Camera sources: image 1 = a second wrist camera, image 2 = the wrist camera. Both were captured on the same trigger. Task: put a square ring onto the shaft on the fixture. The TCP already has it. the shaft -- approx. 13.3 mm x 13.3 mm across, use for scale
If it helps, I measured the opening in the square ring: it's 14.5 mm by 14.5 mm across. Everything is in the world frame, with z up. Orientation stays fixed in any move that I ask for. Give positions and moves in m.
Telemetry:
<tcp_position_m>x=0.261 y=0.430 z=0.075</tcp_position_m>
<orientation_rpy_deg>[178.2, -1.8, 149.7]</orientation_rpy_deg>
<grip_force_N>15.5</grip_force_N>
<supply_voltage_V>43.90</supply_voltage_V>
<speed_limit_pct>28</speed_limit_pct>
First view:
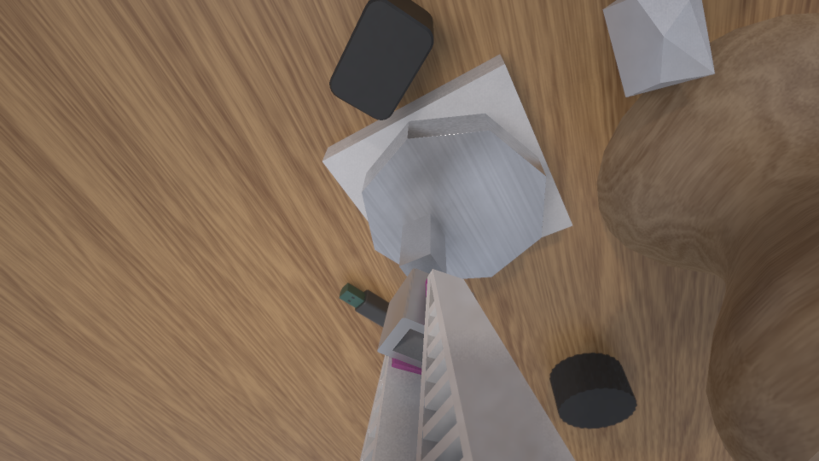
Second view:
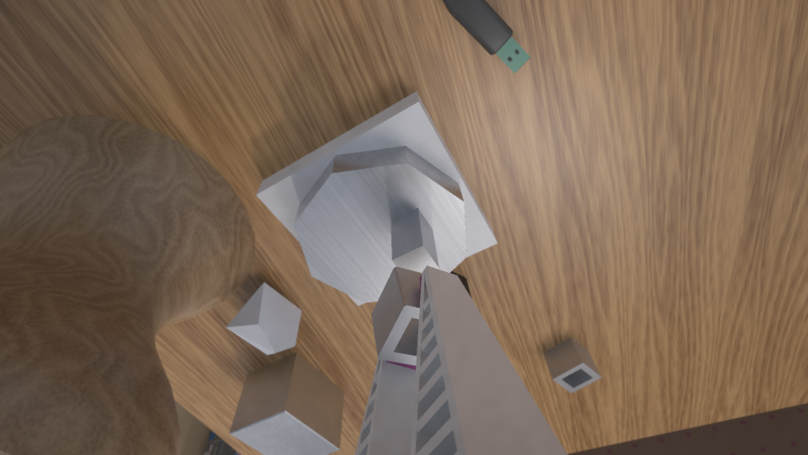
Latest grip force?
15.5 N
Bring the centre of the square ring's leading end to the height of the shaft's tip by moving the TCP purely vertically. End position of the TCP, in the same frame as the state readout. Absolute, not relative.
x=0.261 y=0.430 z=0.060
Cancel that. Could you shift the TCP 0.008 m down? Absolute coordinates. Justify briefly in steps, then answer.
Now at x=0.261 y=0.430 z=0.075
Move by x=0.000 y=0.000 z=-0.008
x: 0.261 + 0.000 = 0.261
y: 0.430 + 0.000 = 0.430
z: 0.075 - 0.008 = 0.067
Answer: x=0.261 y=0.430 z=0.067
